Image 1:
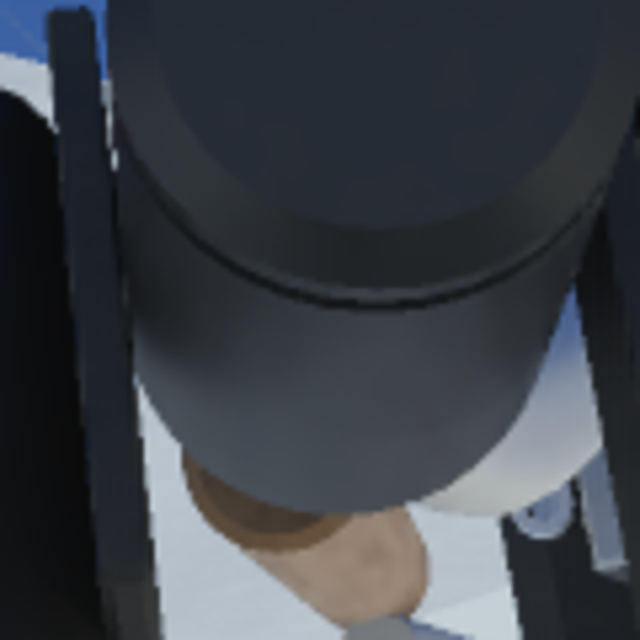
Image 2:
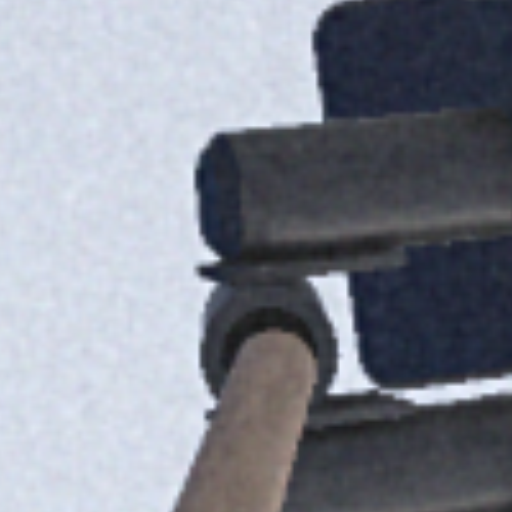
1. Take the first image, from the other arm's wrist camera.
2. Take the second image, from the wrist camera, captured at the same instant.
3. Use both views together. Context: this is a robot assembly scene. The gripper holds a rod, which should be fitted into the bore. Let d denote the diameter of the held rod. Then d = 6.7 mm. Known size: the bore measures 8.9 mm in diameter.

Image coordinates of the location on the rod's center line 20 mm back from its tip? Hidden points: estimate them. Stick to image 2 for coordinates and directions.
[254, 431]
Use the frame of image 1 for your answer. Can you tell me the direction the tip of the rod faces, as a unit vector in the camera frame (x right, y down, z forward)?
[-0.13, -0.21, -0.97]
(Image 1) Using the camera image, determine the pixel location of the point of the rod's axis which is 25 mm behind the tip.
[315, 506]
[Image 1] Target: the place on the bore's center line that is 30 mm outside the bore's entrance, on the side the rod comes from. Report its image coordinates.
[310, 495]
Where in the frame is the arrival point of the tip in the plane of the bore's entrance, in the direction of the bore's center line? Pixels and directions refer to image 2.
[269, 340]
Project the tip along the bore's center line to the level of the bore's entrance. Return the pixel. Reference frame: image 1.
[288, 314]
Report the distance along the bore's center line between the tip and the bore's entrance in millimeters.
21 mm
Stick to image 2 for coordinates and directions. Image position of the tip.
[275, 369]
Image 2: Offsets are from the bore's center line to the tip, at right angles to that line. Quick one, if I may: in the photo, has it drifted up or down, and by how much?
Up, 1 mm
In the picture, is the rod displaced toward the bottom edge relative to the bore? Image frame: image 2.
No
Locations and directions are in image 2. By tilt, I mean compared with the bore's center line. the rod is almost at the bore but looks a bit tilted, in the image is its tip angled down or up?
its tip is angled up.
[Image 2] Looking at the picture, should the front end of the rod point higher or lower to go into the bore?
lower
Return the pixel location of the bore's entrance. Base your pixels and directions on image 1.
[336, 305]
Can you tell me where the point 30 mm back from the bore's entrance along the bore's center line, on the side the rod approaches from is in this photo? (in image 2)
[277, 402]
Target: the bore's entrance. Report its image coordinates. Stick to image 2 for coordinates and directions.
[269, 356]
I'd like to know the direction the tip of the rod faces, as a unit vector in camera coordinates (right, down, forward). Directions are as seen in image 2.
[0.12, -0.38, 0.92]
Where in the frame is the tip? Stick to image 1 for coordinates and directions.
[275, 455]
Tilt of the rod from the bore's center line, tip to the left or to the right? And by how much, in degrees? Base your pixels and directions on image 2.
6 degrees right
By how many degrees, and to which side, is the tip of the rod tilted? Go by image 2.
6° to the right
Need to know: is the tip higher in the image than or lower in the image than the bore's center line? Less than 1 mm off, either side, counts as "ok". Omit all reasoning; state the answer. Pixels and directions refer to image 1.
ok
